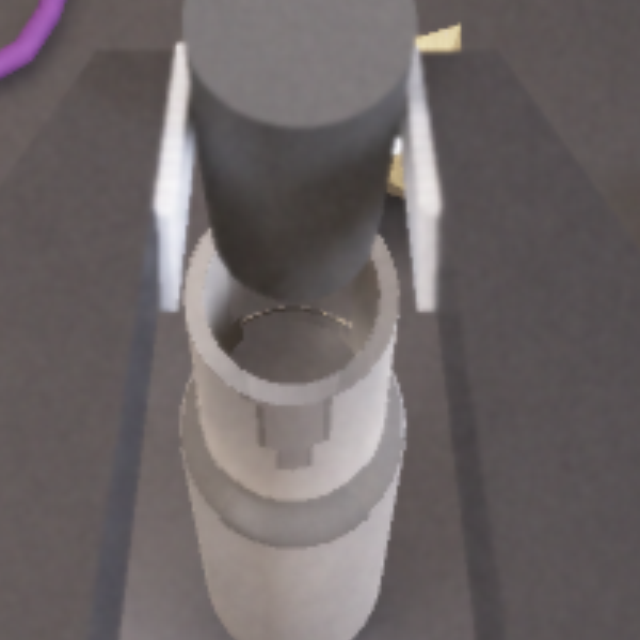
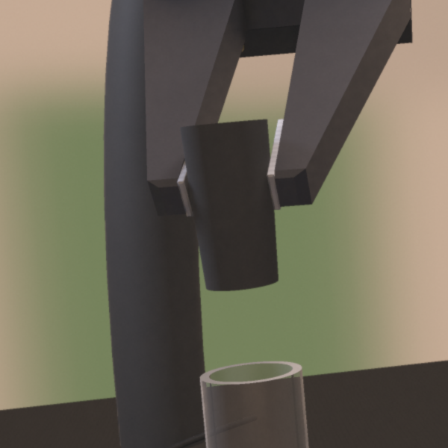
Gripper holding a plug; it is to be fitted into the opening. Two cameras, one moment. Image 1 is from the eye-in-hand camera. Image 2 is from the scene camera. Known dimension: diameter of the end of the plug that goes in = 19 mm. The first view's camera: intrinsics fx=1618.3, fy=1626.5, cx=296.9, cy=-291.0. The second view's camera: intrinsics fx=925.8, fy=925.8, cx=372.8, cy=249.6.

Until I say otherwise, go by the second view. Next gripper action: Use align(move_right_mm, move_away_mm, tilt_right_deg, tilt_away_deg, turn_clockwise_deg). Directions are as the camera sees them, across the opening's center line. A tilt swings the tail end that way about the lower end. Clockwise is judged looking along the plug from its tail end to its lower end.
align(0.2, -0.2, 1, 3, 0)
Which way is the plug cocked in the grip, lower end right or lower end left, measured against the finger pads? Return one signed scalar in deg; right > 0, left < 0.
0.9
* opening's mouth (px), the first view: [291, 292]
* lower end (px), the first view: [293, 219]
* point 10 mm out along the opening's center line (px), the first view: [291, 259]
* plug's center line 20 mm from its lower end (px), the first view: [296, 123]
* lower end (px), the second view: [242, 284]
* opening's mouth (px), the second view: [251, 372]
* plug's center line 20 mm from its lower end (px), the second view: [232, 200]
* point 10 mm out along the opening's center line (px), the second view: [247, 330]
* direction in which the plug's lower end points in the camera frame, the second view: [0.09, 0.99, 0.13]
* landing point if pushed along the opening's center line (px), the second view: [250, 372]
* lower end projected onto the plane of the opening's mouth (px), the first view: [294, 294]
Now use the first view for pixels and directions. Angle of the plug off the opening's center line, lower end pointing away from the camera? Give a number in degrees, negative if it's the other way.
-3.1
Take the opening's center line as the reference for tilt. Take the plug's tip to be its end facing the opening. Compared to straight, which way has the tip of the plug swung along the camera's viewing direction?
Toward the camera
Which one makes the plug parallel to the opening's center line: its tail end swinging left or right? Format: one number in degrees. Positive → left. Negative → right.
0.9
